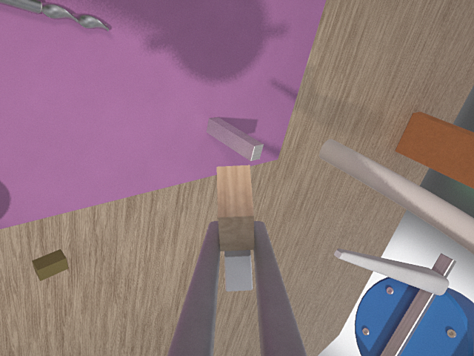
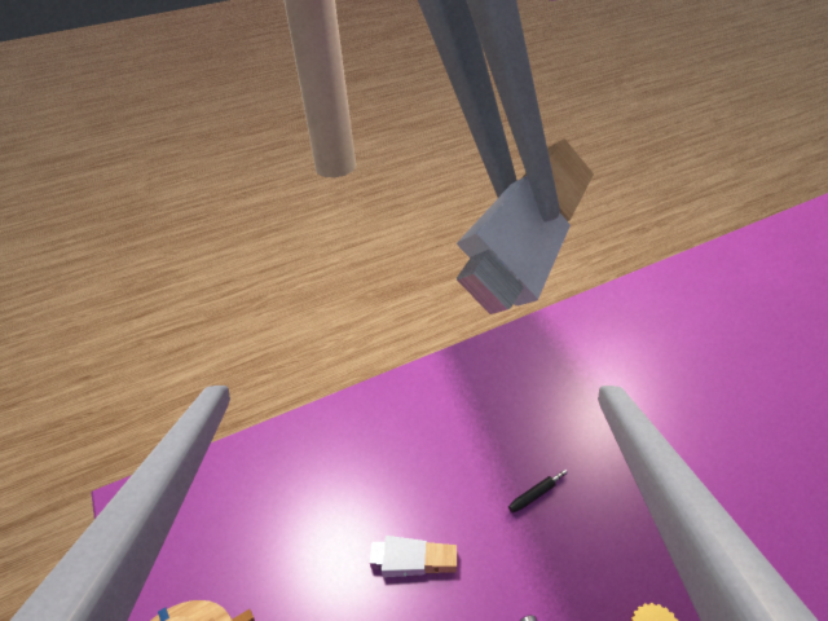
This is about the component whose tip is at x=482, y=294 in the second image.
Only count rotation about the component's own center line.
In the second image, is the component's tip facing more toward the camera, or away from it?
Toward

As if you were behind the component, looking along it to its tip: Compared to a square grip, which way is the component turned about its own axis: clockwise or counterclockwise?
Counterclockwise

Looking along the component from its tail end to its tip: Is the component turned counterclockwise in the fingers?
Yes
